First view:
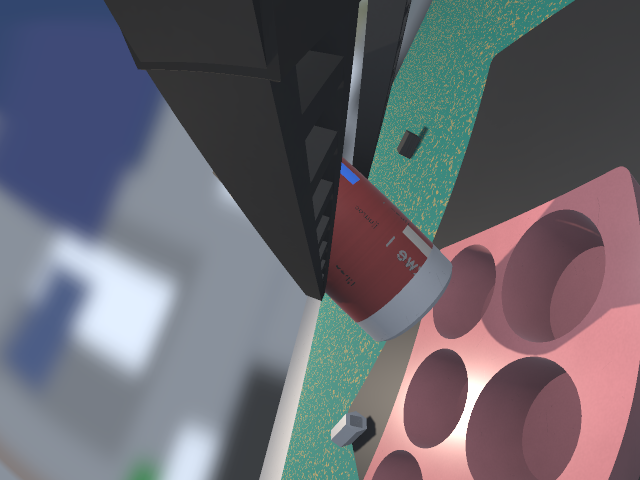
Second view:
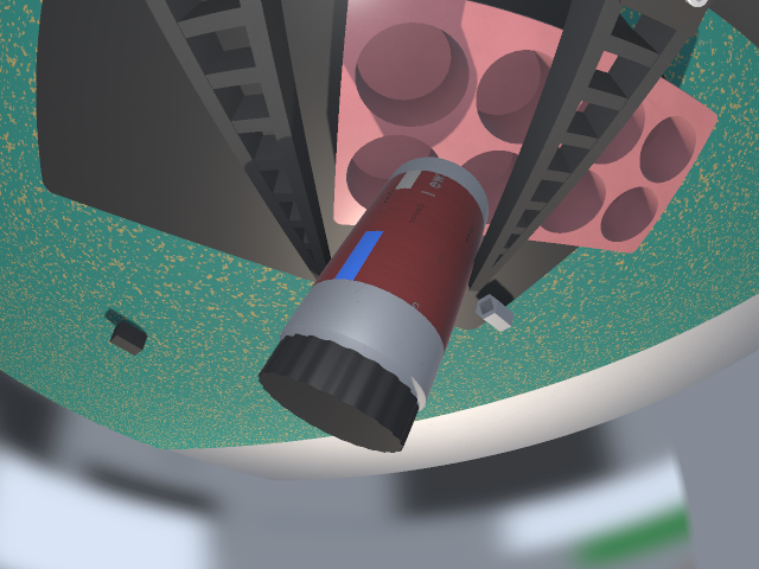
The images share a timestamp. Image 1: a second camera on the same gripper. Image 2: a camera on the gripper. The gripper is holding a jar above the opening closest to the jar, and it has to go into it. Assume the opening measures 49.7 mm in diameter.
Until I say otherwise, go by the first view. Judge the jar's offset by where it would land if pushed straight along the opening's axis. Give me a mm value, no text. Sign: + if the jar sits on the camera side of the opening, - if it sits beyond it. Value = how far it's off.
12
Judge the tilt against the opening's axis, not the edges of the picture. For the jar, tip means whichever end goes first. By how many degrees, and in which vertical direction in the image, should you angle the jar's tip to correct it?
23° up
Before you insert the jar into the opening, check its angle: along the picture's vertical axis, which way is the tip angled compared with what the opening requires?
Down
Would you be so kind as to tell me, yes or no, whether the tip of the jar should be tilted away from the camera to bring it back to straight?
Yes
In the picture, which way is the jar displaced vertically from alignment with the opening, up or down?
Down
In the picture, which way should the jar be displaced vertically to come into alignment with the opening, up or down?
Up
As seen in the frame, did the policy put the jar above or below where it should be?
Below
